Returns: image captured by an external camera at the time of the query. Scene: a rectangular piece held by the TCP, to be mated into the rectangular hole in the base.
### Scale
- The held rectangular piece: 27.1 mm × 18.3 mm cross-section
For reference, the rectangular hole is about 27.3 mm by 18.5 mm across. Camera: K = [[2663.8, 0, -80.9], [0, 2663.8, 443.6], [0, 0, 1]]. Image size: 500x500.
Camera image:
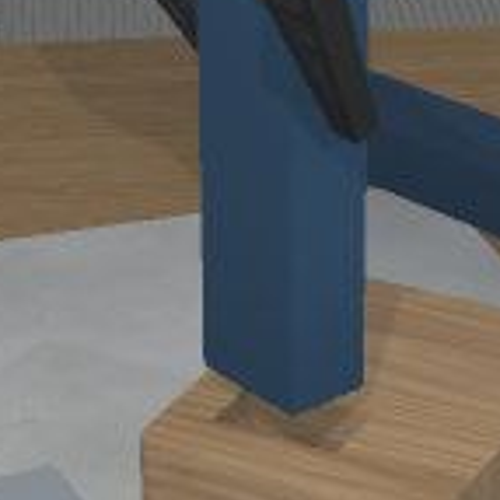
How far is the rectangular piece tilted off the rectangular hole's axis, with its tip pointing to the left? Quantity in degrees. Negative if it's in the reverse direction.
-1

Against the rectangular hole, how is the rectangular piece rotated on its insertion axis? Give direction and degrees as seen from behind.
Clockwise 23°

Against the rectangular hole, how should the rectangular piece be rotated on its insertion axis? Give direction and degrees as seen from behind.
Anticlockwise 23°
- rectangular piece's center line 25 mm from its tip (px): [282, 268]
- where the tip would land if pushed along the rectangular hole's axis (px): [281, 413]
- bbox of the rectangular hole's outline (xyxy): [211, 380, 376, 453]
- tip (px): [282, 380]
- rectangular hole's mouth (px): [293, 416]

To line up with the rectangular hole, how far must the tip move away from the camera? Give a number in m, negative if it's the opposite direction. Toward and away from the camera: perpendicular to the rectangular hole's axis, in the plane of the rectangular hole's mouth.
-0.001
